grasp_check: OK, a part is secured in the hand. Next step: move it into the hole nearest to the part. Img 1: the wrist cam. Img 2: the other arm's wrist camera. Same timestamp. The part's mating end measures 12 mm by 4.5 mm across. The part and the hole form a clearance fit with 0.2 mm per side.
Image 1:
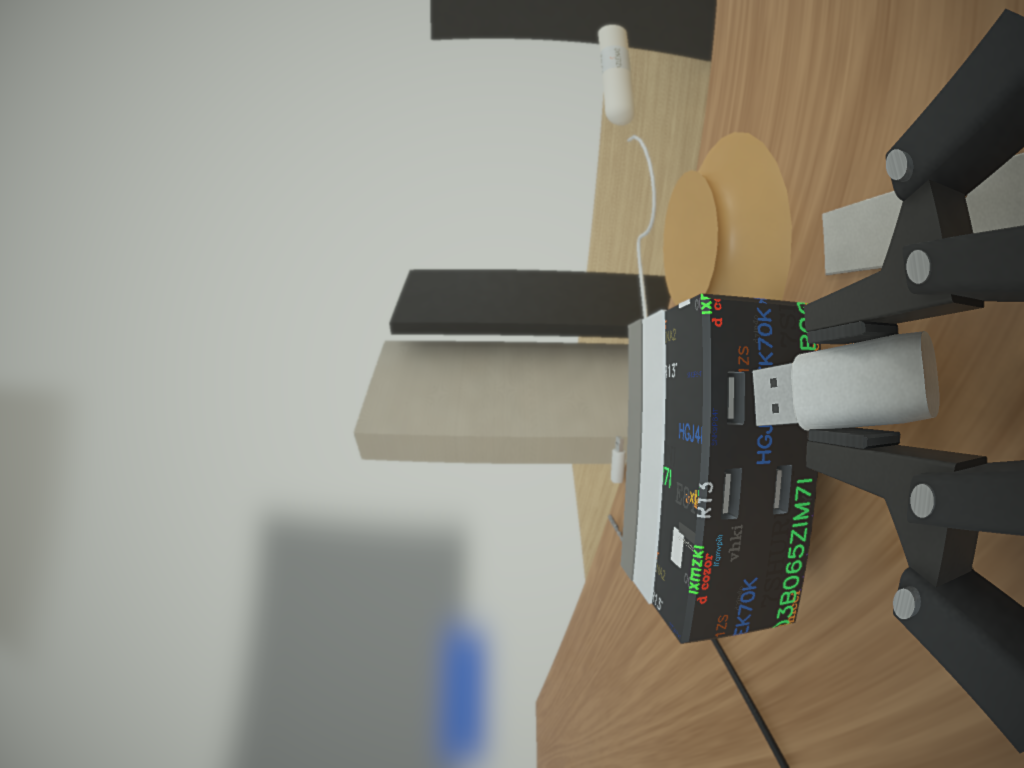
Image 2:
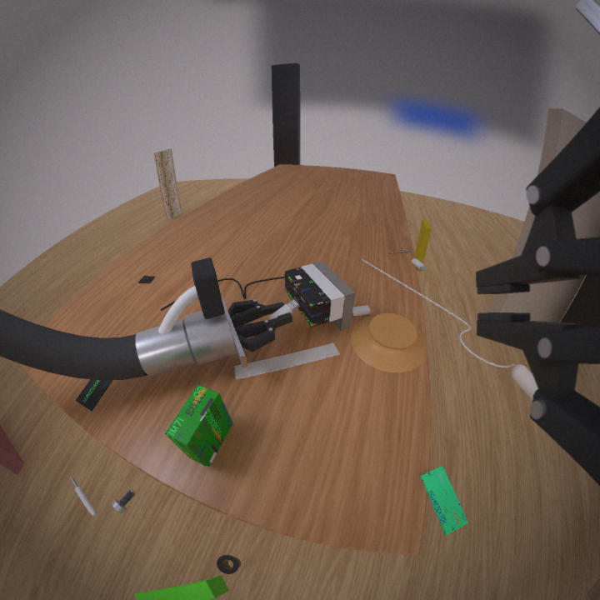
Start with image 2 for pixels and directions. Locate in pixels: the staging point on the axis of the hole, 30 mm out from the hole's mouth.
[281, 306]
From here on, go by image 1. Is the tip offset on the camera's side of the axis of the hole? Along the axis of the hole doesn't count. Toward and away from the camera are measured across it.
No
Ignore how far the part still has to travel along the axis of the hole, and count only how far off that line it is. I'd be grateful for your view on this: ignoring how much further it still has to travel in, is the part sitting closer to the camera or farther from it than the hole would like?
farther
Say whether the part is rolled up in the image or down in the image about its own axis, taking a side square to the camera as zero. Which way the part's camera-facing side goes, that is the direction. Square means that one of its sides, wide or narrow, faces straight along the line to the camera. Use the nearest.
Up
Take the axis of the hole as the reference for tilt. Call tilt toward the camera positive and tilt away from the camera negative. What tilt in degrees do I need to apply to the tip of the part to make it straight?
-21°
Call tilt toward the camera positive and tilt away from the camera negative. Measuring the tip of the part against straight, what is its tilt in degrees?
+21°
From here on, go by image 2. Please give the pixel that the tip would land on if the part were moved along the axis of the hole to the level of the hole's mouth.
[303, 301]
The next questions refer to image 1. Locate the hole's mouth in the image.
[736, 398]
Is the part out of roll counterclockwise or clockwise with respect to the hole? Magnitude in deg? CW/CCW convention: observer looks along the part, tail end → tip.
1 degree counterclockwise
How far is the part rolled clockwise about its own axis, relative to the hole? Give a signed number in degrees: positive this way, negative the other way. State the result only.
-1
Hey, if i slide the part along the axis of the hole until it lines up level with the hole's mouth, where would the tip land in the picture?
[741, 397]
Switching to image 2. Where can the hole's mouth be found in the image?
[303, 300]
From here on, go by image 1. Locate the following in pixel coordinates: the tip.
[760, 398]
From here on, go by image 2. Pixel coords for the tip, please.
[296, 302]
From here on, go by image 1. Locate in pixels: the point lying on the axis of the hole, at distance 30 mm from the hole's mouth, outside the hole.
[813, 400]
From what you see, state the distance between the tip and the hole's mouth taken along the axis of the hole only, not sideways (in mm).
8.7
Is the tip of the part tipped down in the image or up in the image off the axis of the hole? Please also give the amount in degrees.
6 degrees down
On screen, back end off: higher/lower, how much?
Higher, 6°
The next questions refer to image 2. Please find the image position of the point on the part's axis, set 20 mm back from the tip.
[284, 312]
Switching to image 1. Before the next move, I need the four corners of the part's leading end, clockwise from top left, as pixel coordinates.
[751, 370], [763, 371], [767, 425], [755, 426]
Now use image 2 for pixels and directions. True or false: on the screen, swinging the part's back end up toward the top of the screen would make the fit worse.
False
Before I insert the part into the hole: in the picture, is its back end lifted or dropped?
Dropped
